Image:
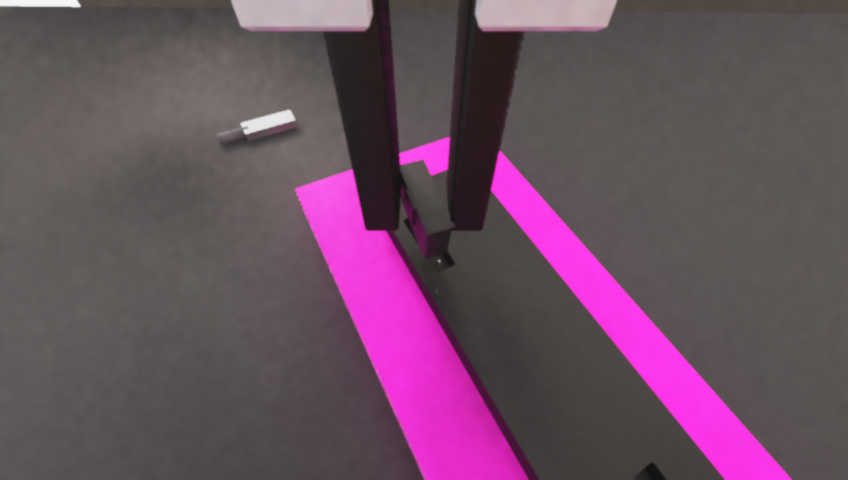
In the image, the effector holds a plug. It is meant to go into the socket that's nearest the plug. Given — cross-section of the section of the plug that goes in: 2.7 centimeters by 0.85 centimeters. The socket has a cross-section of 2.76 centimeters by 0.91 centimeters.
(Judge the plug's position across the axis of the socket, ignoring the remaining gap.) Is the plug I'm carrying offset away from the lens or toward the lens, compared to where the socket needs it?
It's offset toward the lens.
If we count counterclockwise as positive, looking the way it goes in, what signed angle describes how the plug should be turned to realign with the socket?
9.4°
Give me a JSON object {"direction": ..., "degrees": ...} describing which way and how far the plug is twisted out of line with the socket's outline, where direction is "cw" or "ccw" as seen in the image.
{"direction": "cw", "degrees": 9.4}
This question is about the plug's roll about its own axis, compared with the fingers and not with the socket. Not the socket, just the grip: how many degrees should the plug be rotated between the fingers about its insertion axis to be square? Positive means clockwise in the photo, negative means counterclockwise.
19.6°
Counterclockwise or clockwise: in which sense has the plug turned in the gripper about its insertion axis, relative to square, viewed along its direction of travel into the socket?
Counterclockwise
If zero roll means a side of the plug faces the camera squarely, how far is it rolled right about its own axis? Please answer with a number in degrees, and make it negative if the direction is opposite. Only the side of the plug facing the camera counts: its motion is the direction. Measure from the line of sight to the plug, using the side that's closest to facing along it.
22.9
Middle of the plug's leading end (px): [423, 225]
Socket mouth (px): [428, 241]
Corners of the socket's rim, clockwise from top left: [402, 220], [421, 212], [456, 264], [435, 274]
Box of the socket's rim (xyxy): [402, 212, 456, 274]
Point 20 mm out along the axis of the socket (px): [433, 212]
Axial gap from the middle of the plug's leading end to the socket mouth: 1.39 cm
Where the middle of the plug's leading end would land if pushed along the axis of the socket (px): [420, 244]
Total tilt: 2.3°
